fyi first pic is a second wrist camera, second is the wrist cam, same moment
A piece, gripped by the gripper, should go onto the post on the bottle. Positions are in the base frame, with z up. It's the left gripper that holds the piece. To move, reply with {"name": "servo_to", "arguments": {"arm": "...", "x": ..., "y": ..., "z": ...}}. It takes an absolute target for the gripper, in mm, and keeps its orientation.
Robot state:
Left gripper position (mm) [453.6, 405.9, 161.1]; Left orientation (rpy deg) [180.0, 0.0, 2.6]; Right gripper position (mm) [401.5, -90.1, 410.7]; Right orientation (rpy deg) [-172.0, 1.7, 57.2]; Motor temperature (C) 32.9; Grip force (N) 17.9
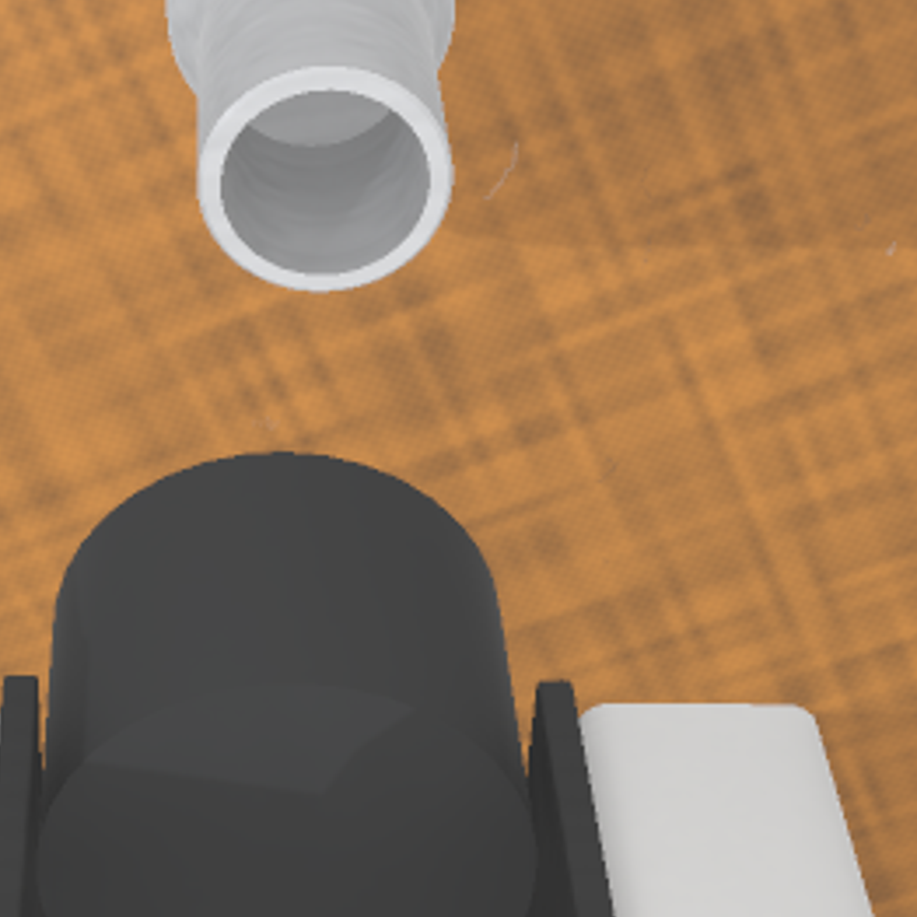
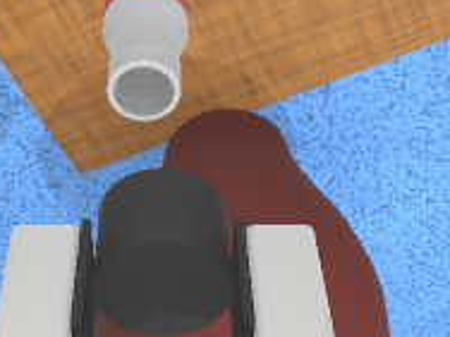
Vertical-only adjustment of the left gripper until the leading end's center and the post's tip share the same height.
{"name": "servo_to", "arguments": {"arm": "left", "x": 453.6, "y": 405.9, "z": 122.7}}

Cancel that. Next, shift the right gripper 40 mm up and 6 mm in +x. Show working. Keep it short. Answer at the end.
Now at [401.5, -90.1, 410.7]
Move by [6.0, 0.0, 40.0]
x: 401.5 + 6.0 = 407.5
y: -90.1 + 0.0 = -90.1
z: 410.7 + 40.0 = 450.7
Final answer: {"name": "servo_to", "arguments": {"arm": "right", "x": 407.5, "y": -90.1, "z": 450.7}}
